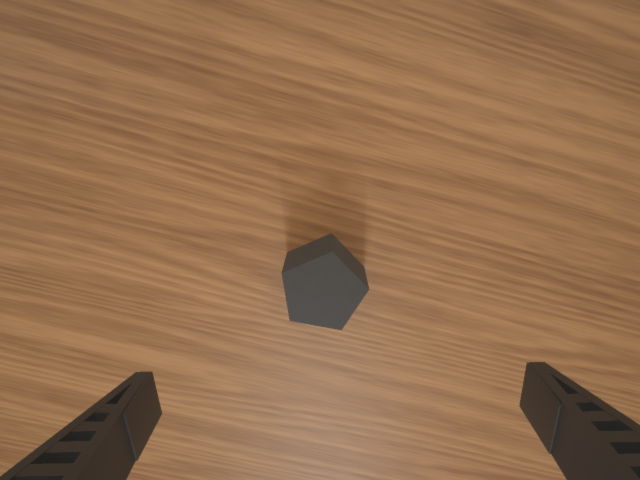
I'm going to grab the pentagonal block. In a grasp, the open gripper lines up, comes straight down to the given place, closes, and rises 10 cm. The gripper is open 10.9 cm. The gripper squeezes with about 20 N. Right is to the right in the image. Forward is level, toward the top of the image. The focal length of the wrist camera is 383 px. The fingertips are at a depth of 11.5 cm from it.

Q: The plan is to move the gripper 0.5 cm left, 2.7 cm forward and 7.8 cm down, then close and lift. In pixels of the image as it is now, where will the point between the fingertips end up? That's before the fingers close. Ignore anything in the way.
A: [322, 222]

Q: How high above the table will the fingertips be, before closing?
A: 0.9 cm

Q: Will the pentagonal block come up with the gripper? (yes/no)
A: no

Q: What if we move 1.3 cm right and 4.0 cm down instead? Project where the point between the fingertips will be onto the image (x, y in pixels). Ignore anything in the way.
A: [368, 317]

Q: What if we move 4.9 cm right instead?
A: [503, 390]

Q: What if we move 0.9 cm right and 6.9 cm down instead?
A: [352, 284]
